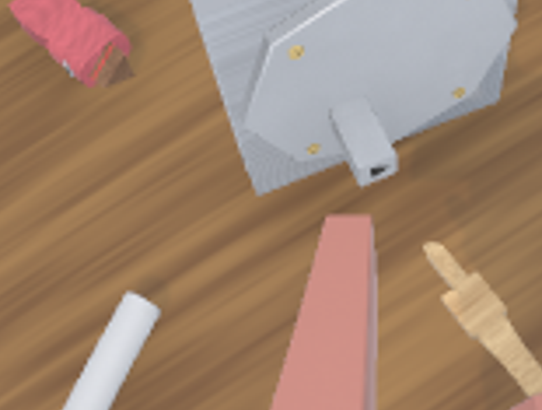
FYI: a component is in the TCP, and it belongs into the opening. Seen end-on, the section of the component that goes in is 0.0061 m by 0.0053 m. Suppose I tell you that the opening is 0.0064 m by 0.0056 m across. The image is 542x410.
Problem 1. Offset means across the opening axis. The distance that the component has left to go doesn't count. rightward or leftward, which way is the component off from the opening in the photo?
rightward
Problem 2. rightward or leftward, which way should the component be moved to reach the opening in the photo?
leftward
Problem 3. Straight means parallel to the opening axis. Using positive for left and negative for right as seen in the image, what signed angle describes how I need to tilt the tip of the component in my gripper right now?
-11°
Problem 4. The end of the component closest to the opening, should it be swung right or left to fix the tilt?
It should be swung right.
